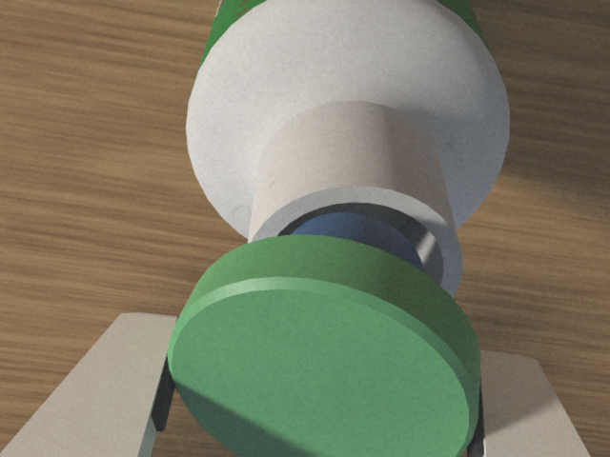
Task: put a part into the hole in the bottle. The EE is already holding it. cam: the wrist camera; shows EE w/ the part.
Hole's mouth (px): x=353, y=274
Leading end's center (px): x=352, y=270
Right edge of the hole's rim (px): x=443, y=270
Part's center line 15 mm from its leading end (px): x=333, y=338
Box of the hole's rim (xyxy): [264, 202, 443, 335]
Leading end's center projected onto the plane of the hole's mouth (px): x=352, y=255
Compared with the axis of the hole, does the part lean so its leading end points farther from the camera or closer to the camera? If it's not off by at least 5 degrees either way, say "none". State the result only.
none
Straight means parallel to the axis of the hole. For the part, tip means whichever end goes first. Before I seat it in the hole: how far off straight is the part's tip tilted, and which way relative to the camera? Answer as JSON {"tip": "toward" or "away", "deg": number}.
{"tip": "away", "deg": 2}
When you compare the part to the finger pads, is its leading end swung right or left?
Right
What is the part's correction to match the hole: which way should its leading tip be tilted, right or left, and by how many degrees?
Left, 12 degrees
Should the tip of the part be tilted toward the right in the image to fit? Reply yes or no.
no
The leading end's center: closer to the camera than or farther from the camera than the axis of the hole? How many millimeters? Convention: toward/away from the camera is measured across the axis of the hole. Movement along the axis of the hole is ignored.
4.2 mm closer
